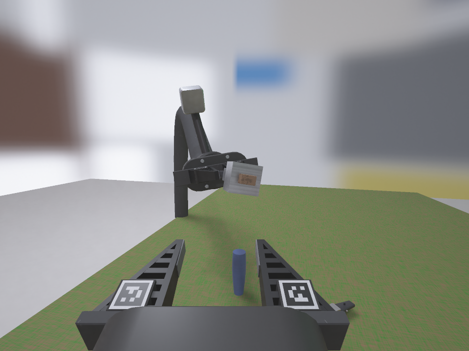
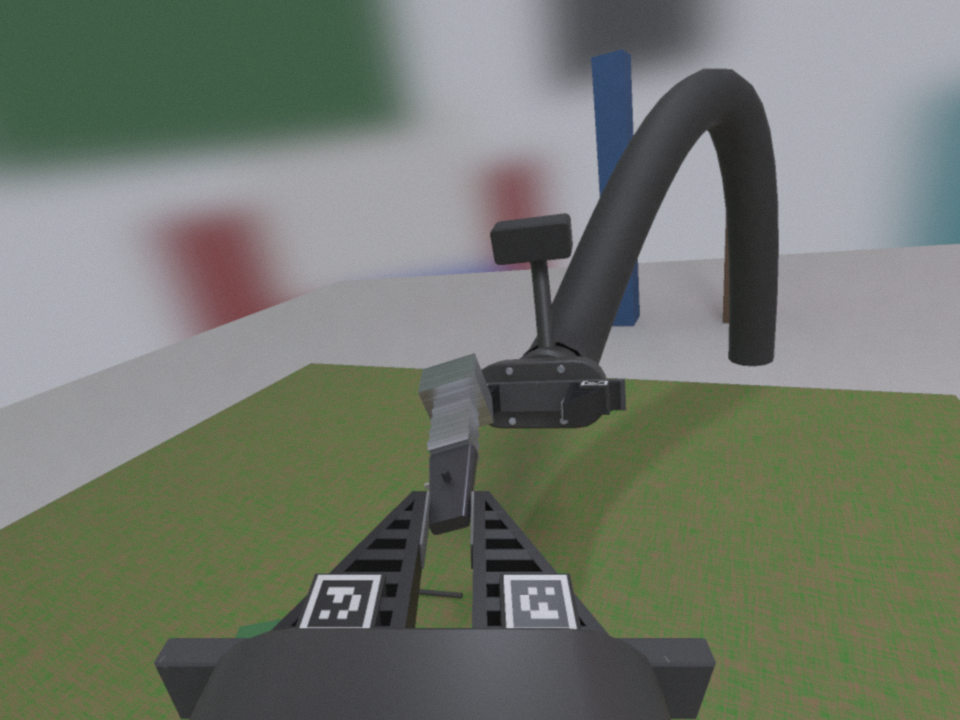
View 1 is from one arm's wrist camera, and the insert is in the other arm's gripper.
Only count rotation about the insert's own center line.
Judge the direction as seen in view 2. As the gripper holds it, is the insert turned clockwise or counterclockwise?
Counterclockwise
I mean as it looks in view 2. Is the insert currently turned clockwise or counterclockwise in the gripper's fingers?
Counterclockwise
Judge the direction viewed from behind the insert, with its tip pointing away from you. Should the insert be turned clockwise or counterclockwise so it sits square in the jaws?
Clockwise
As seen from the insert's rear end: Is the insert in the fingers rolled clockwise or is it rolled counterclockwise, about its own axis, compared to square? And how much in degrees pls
Counterclockwise, 19°
